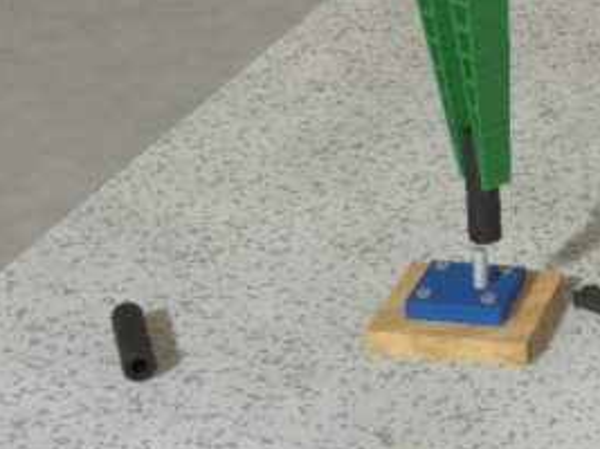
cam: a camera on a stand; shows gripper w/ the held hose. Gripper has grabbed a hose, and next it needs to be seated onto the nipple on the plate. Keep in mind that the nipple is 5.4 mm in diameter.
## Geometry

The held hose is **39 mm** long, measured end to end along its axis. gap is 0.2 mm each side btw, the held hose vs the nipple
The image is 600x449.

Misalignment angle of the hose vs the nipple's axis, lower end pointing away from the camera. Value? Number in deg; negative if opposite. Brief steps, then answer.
Lower end at (485, 238)
10 mm back along its center line: (483, 210)
If it were straight, that would be at (483, 210)
The difference has a component of 0.1 px away from the camera
At about 1.21 px/mm, that's 0.1 / 1.21 = 0.1 mm
Its rear end leans asin(0.1 / 10) = 1° that way, so its lower end points toward the camera
Answer: -1
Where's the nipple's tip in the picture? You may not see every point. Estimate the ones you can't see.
(479, 248)
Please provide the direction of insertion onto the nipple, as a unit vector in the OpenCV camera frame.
[0.05, 0.89, 0.45]
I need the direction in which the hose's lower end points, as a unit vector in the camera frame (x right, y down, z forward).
[0.05, 0.89, 0.44]
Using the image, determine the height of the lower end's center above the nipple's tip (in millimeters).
2.7 mm
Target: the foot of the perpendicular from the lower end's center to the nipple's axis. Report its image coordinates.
(479, 241)
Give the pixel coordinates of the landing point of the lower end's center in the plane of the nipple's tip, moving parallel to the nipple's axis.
(485, 245)
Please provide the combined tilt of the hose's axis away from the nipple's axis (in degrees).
0 degrees
